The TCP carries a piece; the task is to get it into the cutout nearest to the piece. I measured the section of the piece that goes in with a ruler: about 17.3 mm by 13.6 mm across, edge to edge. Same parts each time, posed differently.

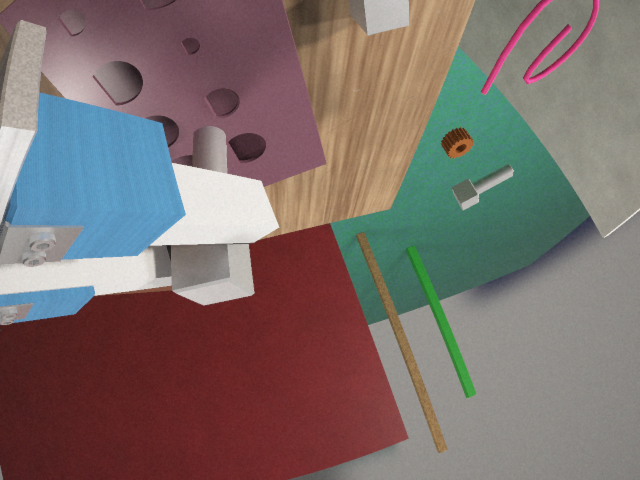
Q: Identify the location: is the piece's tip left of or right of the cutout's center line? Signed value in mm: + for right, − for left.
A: -9

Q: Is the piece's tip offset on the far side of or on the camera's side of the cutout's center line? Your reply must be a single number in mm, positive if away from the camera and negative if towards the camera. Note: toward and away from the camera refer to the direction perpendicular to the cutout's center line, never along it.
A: 8

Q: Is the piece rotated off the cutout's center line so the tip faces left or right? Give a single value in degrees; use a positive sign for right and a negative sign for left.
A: 7

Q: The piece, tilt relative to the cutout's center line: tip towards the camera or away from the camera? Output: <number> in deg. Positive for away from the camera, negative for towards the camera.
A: -4

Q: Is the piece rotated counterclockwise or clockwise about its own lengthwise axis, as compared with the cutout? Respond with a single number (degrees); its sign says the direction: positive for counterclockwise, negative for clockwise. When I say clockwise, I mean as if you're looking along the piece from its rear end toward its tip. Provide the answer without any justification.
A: 1

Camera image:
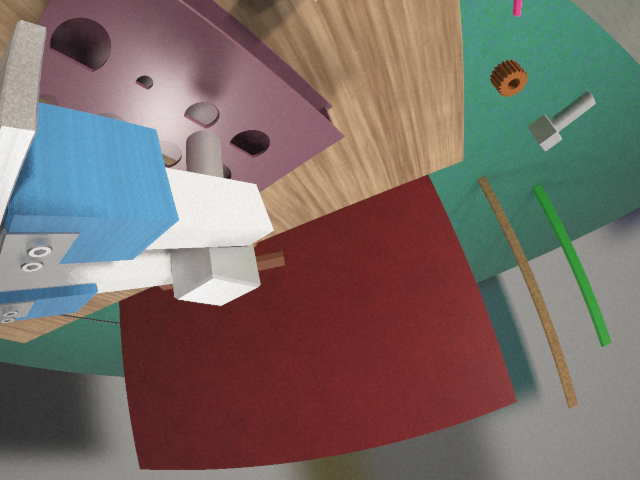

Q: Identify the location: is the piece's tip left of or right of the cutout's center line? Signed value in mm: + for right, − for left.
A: 0

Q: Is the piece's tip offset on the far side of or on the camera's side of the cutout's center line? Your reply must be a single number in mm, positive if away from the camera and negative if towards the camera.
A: 0

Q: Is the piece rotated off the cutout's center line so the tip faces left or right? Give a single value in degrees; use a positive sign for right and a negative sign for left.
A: 0

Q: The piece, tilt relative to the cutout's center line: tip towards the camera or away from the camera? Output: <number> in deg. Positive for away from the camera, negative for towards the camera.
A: 0

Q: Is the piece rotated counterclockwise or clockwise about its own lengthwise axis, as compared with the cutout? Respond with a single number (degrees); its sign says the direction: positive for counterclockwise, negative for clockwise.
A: 0
